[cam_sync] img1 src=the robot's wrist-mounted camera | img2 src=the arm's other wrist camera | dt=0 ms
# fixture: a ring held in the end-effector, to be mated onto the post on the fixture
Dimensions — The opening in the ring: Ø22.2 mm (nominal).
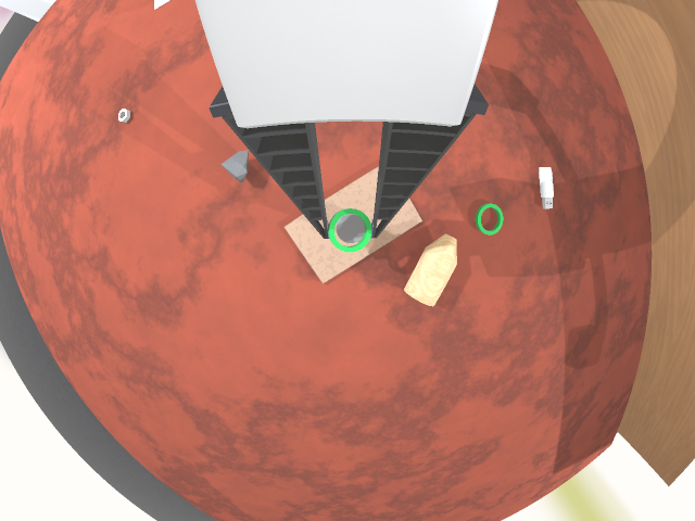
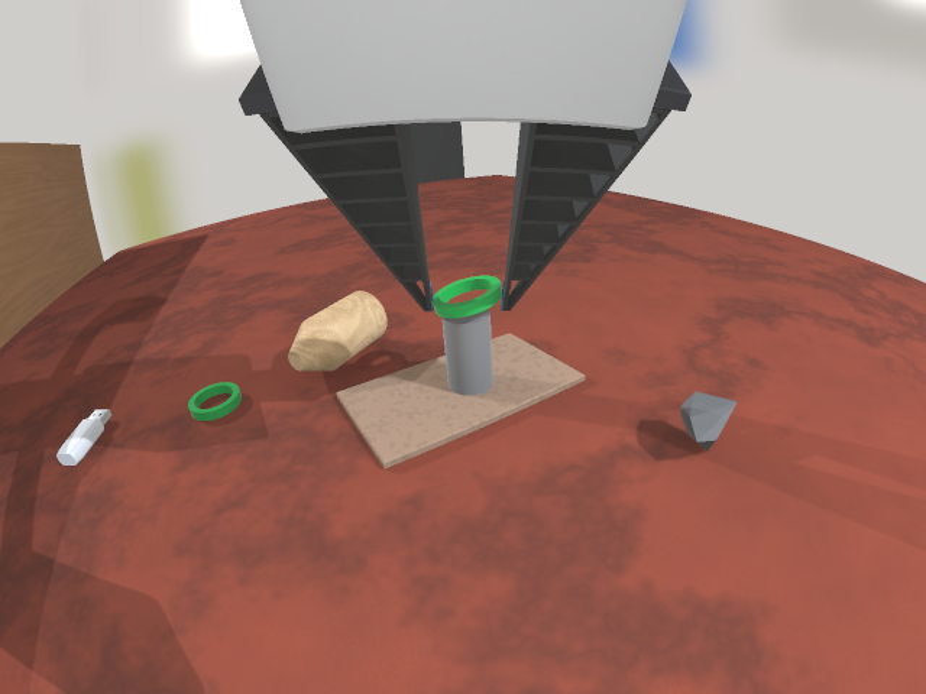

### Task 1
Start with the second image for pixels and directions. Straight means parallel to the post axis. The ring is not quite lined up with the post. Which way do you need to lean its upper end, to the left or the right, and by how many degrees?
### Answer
To the right, 12°
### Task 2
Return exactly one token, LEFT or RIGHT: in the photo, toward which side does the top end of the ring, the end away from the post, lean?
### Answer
LEFT
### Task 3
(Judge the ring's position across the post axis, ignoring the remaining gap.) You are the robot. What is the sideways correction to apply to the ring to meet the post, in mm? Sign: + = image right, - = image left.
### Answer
-1.6 mm
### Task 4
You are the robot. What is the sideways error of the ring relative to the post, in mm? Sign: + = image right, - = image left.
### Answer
+1.6 mm
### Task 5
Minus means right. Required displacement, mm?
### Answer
1.6 mm
